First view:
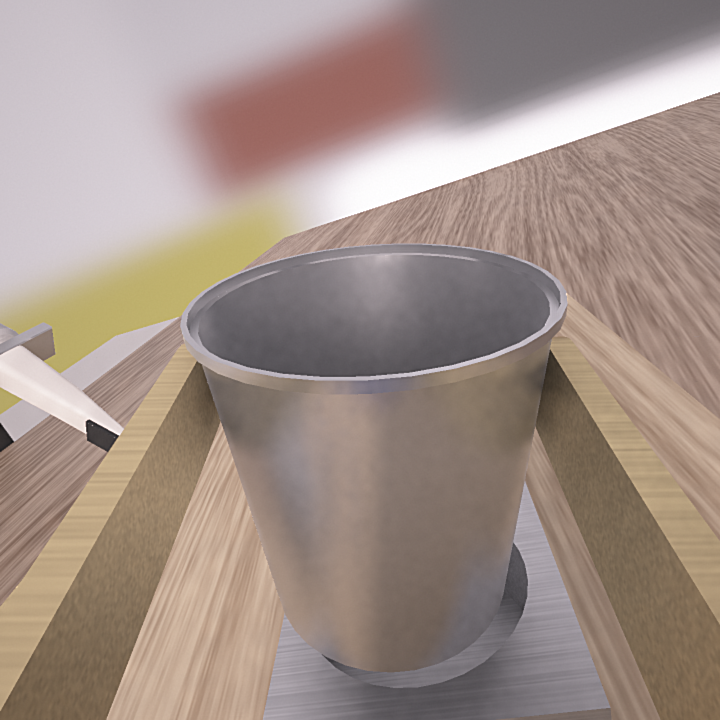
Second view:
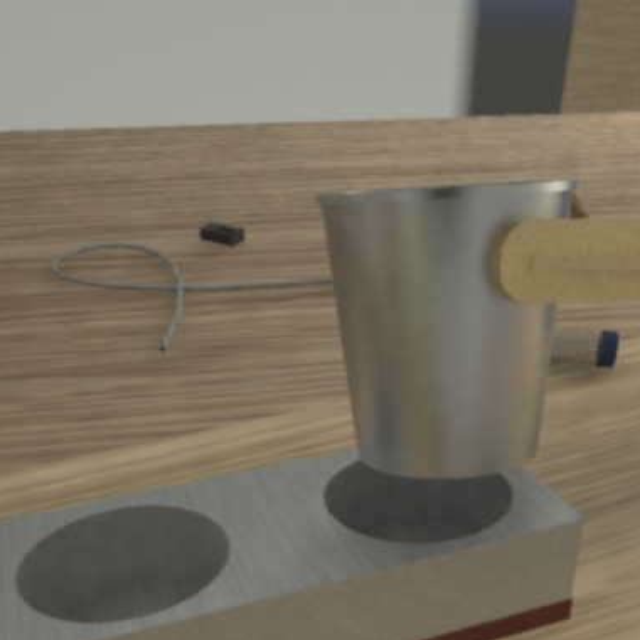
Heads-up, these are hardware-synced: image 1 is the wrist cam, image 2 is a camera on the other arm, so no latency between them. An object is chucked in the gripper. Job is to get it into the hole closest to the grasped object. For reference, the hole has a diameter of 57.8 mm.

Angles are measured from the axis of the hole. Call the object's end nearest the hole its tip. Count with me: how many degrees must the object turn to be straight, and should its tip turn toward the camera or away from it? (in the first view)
4 degrees, toward the camera.

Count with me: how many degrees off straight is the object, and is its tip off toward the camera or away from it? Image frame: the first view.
4 degrees, away from the camera.

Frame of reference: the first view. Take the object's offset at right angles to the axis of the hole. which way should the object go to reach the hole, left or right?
right

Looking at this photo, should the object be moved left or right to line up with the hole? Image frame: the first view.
It should be moved right.

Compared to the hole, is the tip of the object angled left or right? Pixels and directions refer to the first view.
Left.

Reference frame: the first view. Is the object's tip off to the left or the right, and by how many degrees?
The left, 9°

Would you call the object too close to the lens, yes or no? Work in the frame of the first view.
Yes

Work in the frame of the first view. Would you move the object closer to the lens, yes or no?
No
